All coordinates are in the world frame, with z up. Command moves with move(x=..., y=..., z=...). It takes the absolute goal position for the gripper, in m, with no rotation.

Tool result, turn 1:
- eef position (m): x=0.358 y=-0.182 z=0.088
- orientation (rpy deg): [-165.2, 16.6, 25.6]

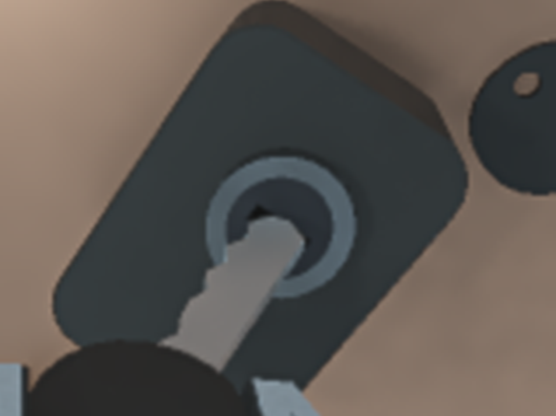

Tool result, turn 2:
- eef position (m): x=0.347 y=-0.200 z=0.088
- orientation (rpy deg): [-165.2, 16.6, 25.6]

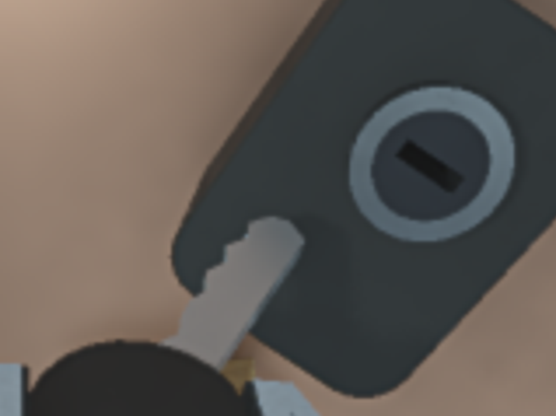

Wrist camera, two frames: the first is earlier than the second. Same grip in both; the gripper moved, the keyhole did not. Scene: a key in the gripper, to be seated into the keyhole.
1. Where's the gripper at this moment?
x=0.347 y=-0.200 z=0.088
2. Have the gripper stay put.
move(x=0.347, y=-0.200, z=0.088)
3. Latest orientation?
[-165.2, 16.6, 25.6]
